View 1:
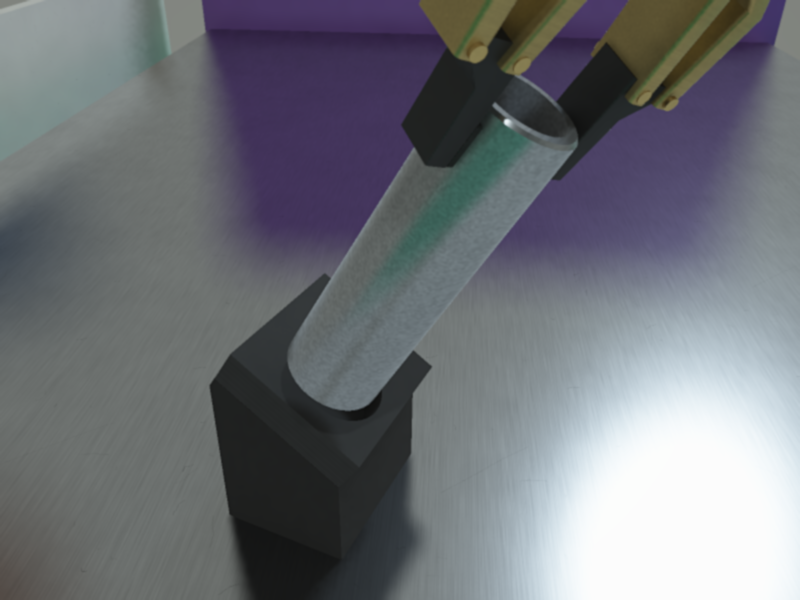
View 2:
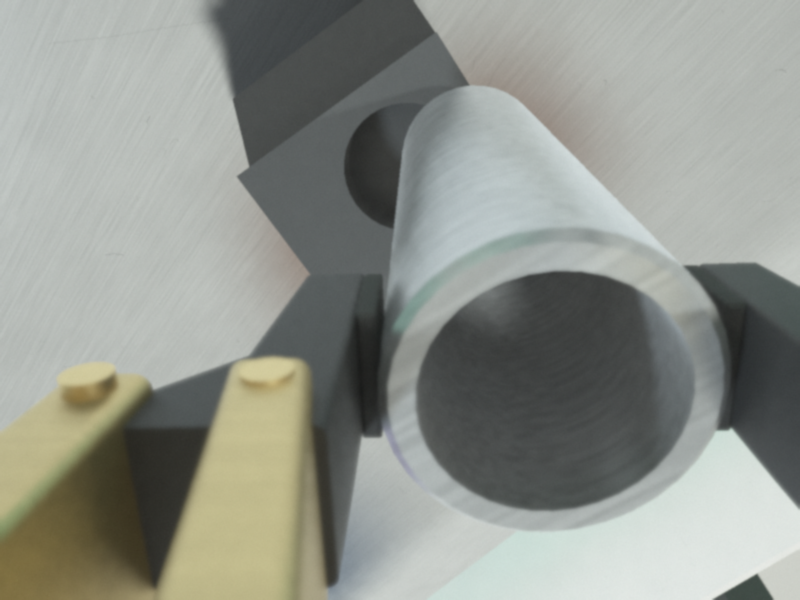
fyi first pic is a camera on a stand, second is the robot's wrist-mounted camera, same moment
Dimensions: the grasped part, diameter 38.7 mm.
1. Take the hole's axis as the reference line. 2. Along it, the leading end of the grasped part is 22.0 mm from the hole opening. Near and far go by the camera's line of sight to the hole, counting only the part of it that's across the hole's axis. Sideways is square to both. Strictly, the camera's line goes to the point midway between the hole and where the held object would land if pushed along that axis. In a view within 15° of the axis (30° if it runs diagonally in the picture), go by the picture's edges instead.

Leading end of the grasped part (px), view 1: [334, 368]
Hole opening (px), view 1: [341, 380]
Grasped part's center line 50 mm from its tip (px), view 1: [395, 282]
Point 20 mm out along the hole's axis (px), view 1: [364, 354]
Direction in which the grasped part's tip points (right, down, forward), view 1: [-0.48, 0.65, 0.60]
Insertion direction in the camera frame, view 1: [-0.50, 0.60, 0.62]
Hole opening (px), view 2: [407, 168]
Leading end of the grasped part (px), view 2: [472, 158]
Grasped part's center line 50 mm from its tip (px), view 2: [489, 208]
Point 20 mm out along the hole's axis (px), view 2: [405, 179]
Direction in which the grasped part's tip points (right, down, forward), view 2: [0.02, -0.39, 0.92]
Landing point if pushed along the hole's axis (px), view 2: [467, 148]
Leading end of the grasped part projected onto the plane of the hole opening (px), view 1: [310, 397]
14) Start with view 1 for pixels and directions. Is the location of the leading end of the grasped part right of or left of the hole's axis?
Left
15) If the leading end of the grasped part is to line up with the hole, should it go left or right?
Right
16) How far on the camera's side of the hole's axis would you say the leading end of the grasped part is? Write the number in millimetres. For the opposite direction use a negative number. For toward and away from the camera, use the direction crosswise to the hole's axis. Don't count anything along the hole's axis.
19
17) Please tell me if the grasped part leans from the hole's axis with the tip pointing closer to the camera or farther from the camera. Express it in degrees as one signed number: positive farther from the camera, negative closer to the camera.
-2
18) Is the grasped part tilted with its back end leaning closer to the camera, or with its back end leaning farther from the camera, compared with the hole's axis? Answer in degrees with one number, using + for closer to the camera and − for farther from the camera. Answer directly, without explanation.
-2
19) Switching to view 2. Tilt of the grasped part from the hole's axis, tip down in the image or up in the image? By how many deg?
Up, 3 degrees
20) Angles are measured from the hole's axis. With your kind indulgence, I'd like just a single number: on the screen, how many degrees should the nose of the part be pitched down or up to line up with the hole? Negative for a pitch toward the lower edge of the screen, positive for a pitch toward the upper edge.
-3°
